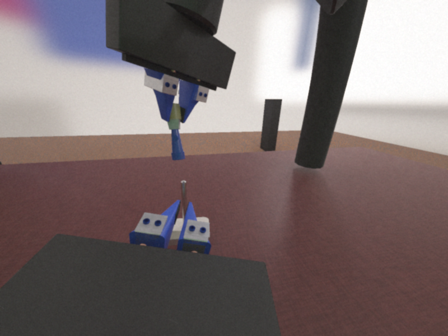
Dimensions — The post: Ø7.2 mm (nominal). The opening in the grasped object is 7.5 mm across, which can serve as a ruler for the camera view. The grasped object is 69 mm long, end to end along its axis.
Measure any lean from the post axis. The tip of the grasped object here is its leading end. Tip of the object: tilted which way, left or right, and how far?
4° to the right
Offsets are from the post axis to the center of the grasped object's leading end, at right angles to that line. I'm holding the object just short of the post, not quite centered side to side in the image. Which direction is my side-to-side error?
Leftward.
